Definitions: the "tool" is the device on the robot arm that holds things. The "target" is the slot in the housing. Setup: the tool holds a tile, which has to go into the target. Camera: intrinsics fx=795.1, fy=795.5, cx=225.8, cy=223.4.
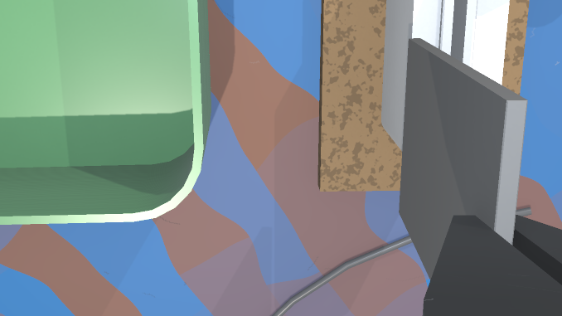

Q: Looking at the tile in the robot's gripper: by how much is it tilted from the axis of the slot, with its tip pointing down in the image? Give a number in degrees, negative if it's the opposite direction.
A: 0
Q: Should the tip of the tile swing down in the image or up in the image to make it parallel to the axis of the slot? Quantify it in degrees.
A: 0 deg
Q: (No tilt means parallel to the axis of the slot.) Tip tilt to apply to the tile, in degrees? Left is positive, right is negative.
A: +2°
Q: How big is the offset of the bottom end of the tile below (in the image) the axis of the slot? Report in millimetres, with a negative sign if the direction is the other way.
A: 25.1
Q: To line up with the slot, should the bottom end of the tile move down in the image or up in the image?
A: up
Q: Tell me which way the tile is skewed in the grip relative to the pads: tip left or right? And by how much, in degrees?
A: 2 deg right
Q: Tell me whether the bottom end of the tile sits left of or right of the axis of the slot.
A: left
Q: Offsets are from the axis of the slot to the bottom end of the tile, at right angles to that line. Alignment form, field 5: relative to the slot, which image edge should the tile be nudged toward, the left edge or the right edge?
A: Right edge
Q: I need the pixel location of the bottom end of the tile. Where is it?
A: (409, 128)
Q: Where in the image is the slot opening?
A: (458, 34)
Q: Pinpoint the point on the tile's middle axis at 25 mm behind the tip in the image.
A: (424, 149)
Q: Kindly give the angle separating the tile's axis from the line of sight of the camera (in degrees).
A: 15
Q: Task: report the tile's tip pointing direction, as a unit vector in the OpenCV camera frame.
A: [0.06, -0.32, 0.95]
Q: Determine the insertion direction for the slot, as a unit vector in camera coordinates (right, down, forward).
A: [0.02, -0.32, 0.95]
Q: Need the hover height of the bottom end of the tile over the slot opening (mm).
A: 1.5
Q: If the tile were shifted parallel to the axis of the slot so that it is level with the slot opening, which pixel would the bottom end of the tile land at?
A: (408, 127)
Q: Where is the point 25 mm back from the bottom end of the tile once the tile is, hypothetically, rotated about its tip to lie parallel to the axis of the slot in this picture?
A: (429, 149)
